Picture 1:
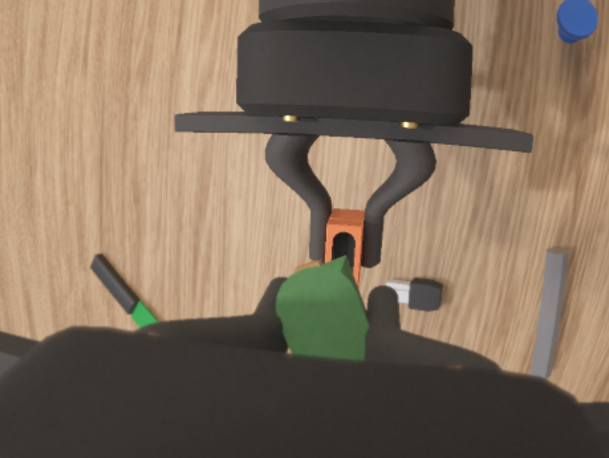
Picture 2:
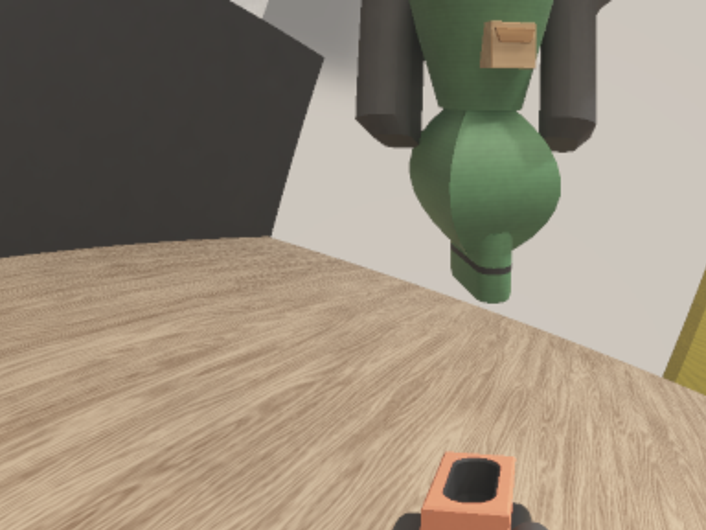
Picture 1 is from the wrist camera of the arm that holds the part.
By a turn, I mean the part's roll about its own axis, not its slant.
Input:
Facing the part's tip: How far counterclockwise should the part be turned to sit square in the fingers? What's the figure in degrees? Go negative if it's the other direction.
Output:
25
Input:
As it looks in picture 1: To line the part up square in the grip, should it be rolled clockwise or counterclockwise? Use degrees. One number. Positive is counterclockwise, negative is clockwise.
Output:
-25
